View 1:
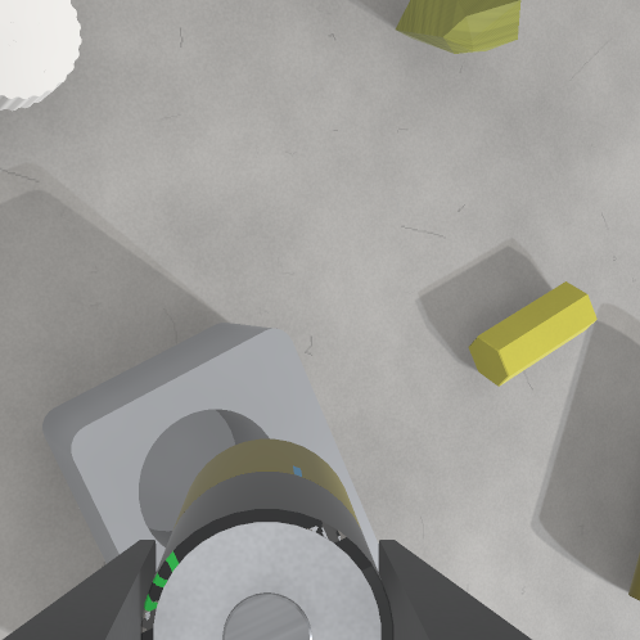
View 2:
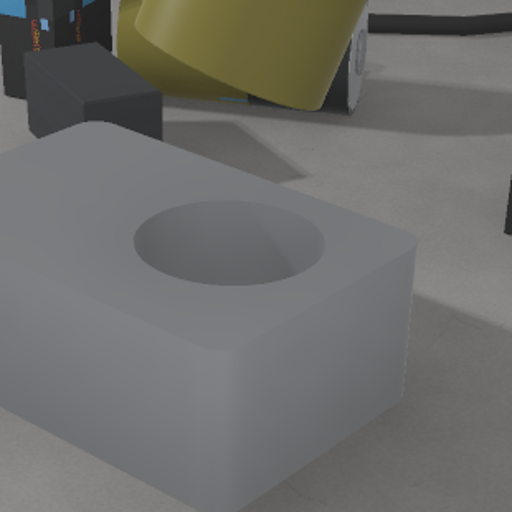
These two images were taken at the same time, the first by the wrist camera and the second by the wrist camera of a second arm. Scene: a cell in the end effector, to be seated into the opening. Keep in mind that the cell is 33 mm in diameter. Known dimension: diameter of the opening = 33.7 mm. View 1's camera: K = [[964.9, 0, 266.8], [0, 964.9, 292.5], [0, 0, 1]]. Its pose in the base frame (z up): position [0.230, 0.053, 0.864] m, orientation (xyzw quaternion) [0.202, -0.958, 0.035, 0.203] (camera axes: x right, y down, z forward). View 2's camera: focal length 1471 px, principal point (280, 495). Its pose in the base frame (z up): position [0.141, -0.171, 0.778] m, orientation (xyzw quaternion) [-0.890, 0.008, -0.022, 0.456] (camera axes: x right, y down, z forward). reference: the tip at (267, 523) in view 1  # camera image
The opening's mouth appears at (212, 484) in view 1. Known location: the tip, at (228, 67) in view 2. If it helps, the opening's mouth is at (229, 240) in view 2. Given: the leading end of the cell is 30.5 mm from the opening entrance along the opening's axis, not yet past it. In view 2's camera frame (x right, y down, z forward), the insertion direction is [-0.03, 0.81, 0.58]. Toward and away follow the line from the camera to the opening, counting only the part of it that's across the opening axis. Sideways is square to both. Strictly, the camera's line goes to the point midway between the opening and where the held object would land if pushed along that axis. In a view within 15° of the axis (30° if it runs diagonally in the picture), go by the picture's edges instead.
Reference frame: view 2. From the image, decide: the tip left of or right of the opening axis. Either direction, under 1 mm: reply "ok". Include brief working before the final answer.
Tip at (228, 67), opening at (229, 240)
Gap along the axis ≈ 30.5 mm
Pushed straight in, it lands at (226, 237)
Its miss has a component of 3.7 px left
Scale that way ≈ 5.71 px/mm
Offset = 3.7 / 5.71 = 0.6 mm
=> ok
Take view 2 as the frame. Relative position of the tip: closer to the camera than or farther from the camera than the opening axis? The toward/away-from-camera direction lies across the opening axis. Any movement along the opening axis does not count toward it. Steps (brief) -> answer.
View 2: tip at (228, 67), opening at (229, 240)
View 1: tip at (267, 523), opening at (212, 484)
Let g be the gap along the axis, d the offset away from view 2's camera, and s the offset to the right in view 2
s ≈ -0.7 mm
In view 2 it looks 28.0 mm out along the axis: 0.9 g + 0.44 d = 28.0
In view 1 it looks 1.3 mm across the axis (down is positive): 0.99 d + 0.12 s = 1.3
Solving: g = 30.4 mm, d = 1.4 mm
=> farther
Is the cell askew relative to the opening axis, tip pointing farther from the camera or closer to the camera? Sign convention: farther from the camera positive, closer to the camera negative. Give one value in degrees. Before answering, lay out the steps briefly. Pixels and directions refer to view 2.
If it were straight, the cell would be seen about 71° from end-on
It's seen about 81° from end-on
Its rear end leans 81 - 71 = 10° farther from the camera, so its tip points closer to the camera
=> -10
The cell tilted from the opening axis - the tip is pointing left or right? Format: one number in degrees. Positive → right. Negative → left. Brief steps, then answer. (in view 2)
Tip at (228, 67)
10 mm back along its center line: (251, 8)
If it were straight, that would be at (228, 5)
The difference has a component of 23.2 px right
At about 6.24 px/mm, that's 23.2 / 6.24 = 3.7 mm
Its rear end leans asin(3.7 / 10) = 22° that way, so its tip points left
=> -22
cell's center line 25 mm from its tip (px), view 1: (267, 559)
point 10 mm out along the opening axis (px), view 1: (228, 494)
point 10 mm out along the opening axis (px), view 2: (230, 187)
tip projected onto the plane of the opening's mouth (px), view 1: (212, 491)
